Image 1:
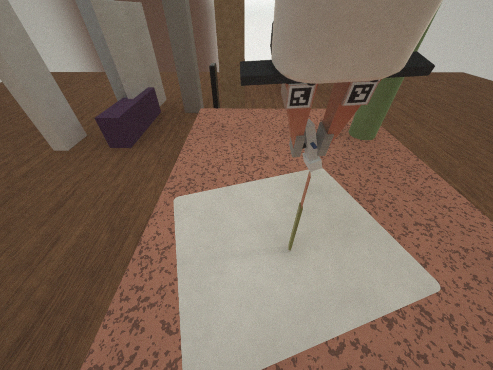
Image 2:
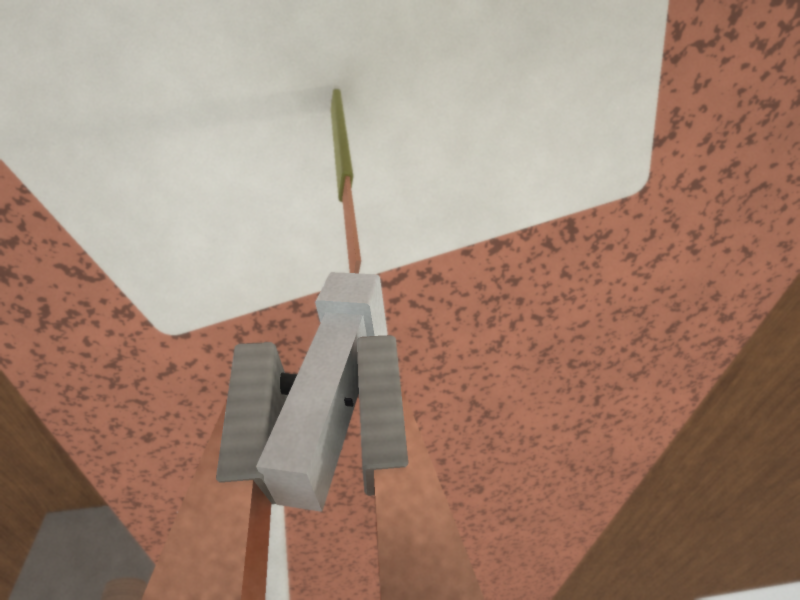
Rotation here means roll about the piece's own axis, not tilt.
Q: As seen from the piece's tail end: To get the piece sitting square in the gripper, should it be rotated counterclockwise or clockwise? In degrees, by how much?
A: 6° clockwise
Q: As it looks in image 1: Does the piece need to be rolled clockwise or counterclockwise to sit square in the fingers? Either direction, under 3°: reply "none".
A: Clockwise
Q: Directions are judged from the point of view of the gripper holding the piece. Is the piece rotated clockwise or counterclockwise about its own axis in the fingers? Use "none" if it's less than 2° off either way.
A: Counterclockwise
